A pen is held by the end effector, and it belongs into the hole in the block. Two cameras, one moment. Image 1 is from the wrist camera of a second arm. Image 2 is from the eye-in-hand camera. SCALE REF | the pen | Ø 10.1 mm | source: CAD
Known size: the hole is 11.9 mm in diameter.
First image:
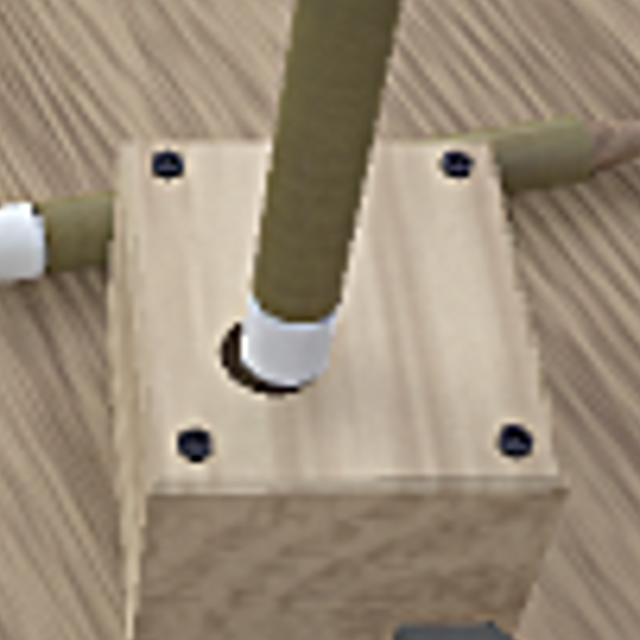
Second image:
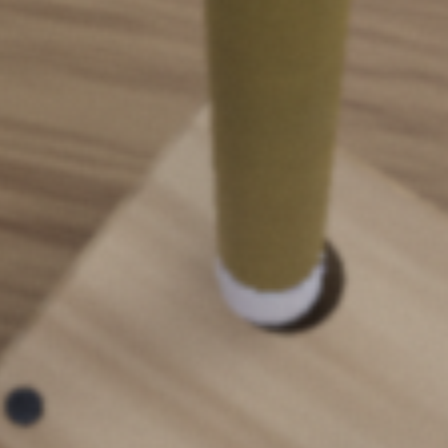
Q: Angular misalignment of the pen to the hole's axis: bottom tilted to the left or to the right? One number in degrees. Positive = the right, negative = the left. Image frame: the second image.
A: 0.0

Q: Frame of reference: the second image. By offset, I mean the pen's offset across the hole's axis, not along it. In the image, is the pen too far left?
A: Yes

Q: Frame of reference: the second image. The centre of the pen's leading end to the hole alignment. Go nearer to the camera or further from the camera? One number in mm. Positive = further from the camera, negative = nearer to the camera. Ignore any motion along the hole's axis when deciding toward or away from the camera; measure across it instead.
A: 0.4

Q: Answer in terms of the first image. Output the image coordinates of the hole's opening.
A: (271, 354)

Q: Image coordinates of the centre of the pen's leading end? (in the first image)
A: (284, 357)

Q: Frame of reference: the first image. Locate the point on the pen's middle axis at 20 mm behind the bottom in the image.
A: (306, 234)

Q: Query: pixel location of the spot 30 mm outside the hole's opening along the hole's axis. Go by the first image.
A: (303, 166)

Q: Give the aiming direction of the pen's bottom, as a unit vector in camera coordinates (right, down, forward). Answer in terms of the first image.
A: [-0.05, 0.60, 0.80]

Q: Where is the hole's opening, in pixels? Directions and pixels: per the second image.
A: (286, 278)

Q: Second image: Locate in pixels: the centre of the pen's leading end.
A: (269, 278)

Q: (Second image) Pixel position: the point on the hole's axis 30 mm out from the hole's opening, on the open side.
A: (292, 178)

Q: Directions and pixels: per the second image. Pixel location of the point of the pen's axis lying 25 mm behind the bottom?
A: (271, 196)

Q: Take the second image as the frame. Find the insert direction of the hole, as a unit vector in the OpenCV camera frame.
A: [0.01, 0.50, 0.86]

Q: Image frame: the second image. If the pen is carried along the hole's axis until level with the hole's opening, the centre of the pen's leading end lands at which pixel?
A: (269, 281)

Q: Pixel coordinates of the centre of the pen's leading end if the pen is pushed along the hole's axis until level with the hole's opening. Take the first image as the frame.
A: (283, 363)
